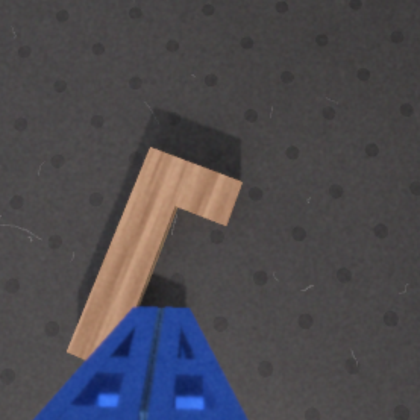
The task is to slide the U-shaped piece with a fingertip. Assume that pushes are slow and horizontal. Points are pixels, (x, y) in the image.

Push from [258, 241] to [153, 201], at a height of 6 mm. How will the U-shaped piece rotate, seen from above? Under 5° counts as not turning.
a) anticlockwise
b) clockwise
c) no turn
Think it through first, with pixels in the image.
In the image, it goes mostly left.
The center of mass is at [150, 259].
The push's line passes above the center of mass.
Pushing left, above the center of mass, turns it counterclockwise.
Answer: a
